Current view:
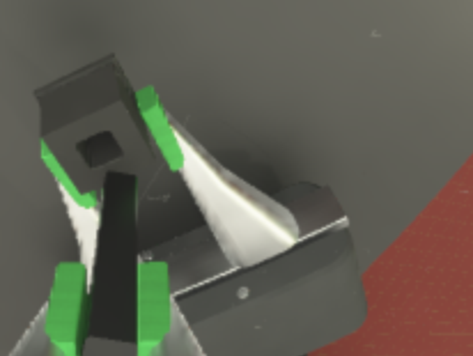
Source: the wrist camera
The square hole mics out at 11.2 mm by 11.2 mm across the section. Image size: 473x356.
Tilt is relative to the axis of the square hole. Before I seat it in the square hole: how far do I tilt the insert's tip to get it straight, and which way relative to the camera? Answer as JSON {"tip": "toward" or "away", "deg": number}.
{"tip": "toward", "deg": 18}
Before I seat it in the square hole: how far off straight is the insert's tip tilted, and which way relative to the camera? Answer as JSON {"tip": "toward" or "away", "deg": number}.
{"tip": "away", "deg": 18}
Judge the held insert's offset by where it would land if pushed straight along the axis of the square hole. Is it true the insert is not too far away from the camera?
No
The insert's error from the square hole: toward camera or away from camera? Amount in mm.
Away from camera, 12.2 mm.
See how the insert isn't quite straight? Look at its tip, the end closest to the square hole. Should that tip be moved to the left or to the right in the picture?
Left
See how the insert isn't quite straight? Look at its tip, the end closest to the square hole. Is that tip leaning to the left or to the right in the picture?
Right
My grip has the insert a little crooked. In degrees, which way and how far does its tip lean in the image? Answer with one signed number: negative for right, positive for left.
-6°
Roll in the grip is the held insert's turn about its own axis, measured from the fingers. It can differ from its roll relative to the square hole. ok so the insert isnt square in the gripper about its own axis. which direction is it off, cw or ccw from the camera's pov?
cw
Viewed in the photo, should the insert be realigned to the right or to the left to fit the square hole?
Left
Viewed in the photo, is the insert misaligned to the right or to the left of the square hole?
Right
